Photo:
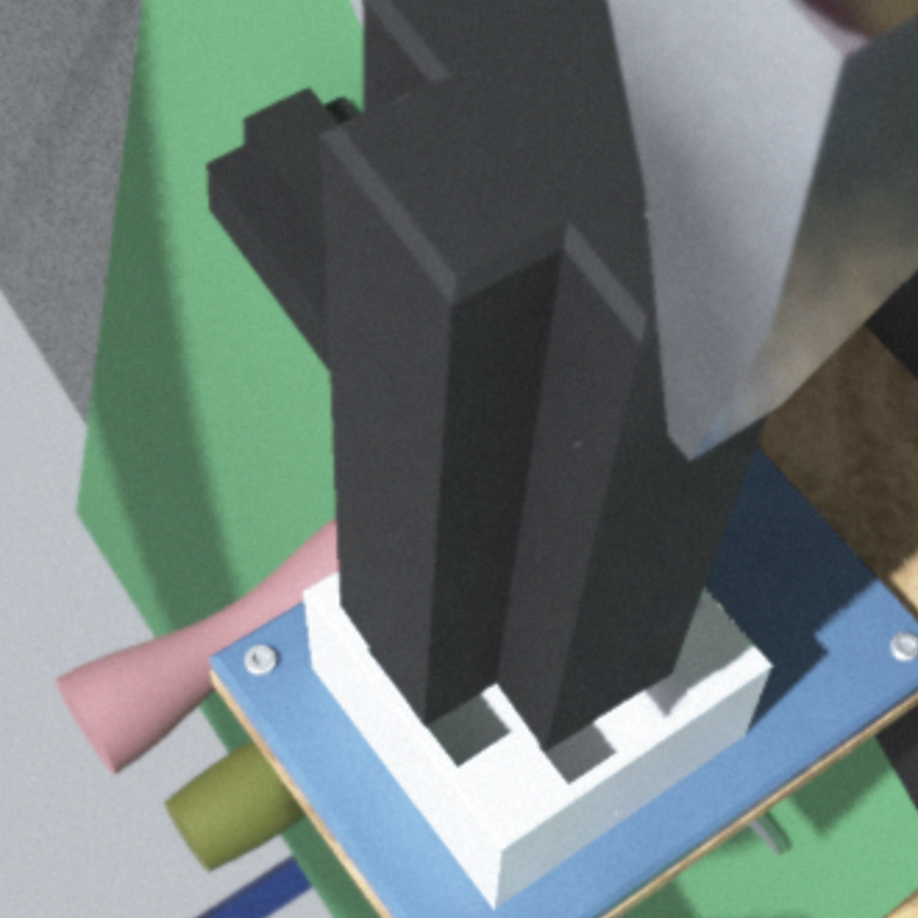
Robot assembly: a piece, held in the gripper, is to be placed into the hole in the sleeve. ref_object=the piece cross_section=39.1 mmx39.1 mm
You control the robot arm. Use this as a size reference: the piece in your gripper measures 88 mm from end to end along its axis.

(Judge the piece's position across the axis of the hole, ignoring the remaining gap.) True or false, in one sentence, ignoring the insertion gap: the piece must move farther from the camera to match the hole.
True, it must move farther from the camera.
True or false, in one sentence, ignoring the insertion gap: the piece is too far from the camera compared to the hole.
False, it is not too far from the camera.
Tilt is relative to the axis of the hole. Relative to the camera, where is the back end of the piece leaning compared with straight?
Toward the camera
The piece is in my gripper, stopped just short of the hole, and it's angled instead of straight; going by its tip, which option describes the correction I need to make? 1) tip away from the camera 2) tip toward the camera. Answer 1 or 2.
2
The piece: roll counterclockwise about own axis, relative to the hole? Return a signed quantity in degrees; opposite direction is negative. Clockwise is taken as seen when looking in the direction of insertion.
-2
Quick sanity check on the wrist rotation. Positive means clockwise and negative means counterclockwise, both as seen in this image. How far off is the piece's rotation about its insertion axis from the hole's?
2°
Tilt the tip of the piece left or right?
Right
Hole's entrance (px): [537, 627]
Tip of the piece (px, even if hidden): [516, 591]
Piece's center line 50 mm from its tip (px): [552, 369]
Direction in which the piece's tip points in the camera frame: [-0.09, 0.43, 0.90]
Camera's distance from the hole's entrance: 24.6 cm
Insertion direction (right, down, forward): [-0.07, 0.47, 0.88]
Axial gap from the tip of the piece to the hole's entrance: 2.05 cm
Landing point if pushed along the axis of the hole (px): [509, 664]
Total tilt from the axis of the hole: 3°
